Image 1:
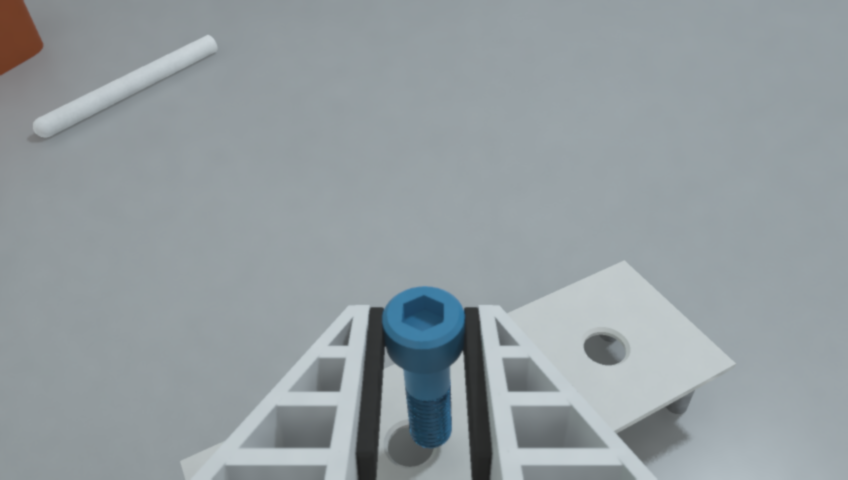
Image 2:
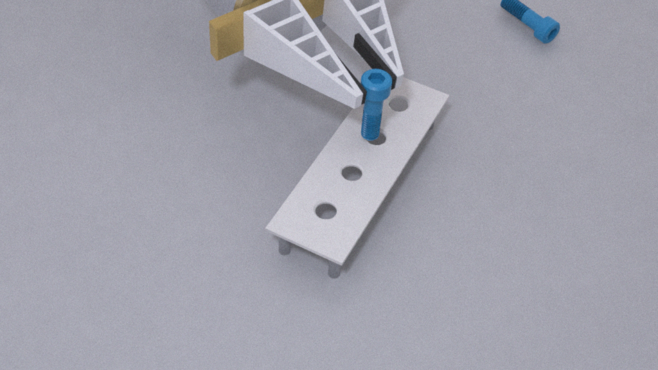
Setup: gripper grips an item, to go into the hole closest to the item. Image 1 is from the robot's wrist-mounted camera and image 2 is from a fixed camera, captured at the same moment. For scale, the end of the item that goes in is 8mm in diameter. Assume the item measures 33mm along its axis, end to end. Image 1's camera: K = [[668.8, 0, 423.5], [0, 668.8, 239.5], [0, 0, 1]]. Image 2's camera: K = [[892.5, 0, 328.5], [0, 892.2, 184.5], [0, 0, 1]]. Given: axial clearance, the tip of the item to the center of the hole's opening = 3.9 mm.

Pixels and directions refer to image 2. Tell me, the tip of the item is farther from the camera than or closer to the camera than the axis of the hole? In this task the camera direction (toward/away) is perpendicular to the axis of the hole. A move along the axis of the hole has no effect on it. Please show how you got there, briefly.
Image 2: tip at (369, 134), hole at (376, 136)
Image 1: tip at (430, 429), hole at (410, 443)
Let g be the gap along the axis, d the offset away from image 2's camera, and s the offset to the right in image 2
s ≈ -2.8 mm
In image 2 it looks 0.7 mm out along the axis: 0.68 g + 0.73 d = 0.7
In image 1 it looks 1.9 mm out along the axis: 0.5 g - 0.6 d + 0.62 s = 1.9
Solving: g = 4.0 mm, d = -2.7 mm
Answer: Closer
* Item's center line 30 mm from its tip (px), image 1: (423, 324)
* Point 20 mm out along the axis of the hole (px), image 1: (404, 380)
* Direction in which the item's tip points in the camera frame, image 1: [0.04, 0.73, 0.68]
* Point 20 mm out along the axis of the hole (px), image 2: (379, 103)
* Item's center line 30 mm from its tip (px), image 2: (376, 83)
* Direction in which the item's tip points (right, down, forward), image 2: [-0.05, 0.63, 0.77]
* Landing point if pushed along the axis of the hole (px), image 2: (369, 140)
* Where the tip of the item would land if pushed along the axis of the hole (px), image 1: (431, 441)

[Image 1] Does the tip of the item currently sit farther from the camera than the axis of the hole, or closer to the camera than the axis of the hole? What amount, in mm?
0.0 mm

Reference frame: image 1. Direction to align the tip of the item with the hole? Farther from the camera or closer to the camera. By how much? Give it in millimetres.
0.0 mm

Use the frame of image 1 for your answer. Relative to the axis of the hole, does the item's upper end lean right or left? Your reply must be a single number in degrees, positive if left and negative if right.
0

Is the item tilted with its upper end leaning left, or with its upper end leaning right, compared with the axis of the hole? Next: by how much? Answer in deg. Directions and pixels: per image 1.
0 degrees
